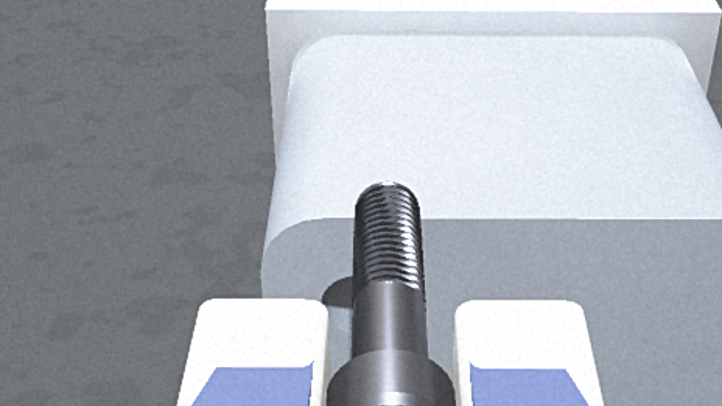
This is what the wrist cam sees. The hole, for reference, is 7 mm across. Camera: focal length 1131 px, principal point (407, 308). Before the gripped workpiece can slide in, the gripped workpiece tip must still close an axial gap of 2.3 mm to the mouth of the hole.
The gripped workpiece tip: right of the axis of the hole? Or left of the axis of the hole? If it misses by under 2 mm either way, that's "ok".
Right
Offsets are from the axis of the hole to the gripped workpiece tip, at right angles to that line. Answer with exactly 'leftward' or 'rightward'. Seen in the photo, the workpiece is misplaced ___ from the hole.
rightward
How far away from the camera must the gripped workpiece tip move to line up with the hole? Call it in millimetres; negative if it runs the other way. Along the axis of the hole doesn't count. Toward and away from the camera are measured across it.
12.7
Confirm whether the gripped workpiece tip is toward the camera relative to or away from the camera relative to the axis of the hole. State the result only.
Toward
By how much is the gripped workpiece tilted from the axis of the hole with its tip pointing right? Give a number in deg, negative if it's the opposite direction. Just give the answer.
-0.6
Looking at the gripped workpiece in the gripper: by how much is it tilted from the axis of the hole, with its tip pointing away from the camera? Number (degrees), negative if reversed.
-0.1
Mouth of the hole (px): (356, 305)
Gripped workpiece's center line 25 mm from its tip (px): (390, 393)
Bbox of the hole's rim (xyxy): [321, 276, 392, 332]
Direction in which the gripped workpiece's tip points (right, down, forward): [-0.02, -0.61, 0.80]
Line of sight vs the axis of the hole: 37.0 degrees
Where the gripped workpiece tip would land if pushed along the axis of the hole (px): (387, 194)
